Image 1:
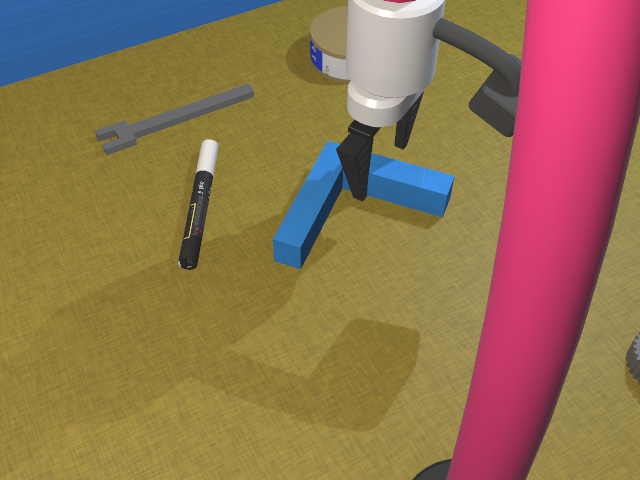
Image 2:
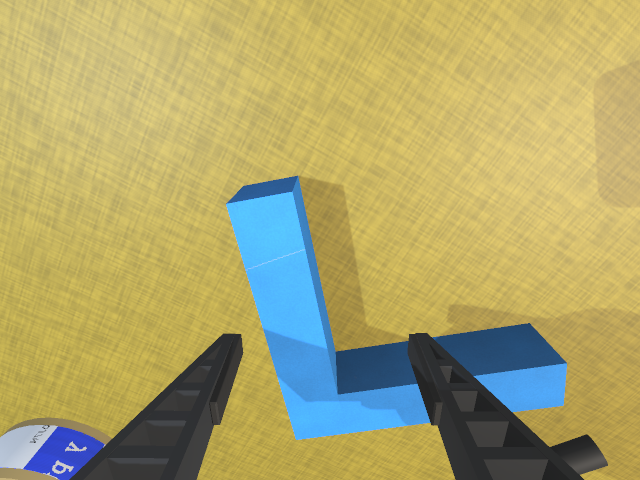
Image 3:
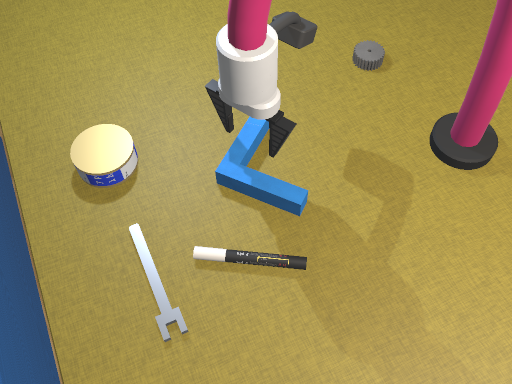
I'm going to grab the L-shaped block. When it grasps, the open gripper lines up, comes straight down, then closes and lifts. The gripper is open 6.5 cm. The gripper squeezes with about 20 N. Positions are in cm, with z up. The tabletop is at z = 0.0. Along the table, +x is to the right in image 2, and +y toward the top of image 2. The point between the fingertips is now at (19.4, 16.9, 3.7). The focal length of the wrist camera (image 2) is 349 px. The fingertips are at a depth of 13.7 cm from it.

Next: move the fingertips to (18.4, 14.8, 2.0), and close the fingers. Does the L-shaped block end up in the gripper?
Yes.

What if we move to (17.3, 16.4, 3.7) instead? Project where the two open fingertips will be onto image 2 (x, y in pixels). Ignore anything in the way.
(190, 354) and (352, 354)
